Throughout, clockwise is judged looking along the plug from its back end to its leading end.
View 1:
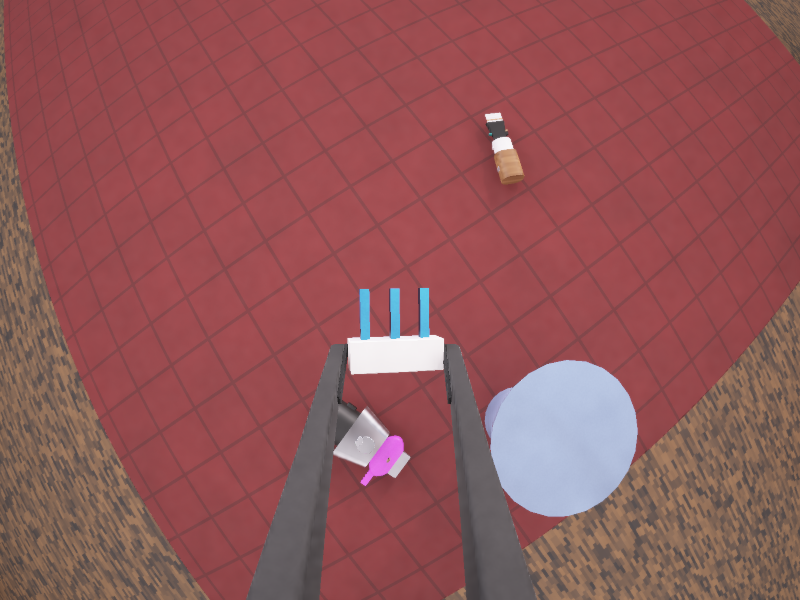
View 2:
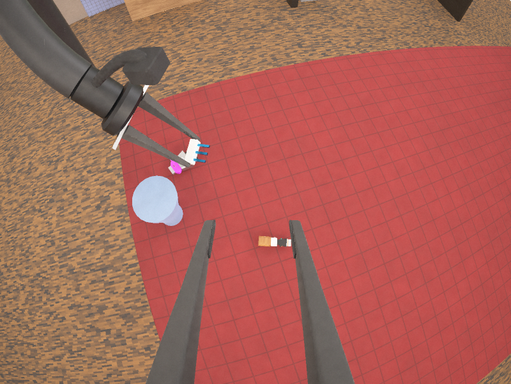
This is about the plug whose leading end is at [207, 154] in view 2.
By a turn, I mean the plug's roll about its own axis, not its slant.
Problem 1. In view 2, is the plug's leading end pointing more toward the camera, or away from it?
Toward
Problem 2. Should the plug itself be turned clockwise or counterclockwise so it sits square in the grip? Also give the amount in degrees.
Counterclockwise, 10.8 degrees
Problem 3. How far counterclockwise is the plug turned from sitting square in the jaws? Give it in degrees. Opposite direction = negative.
-10.8
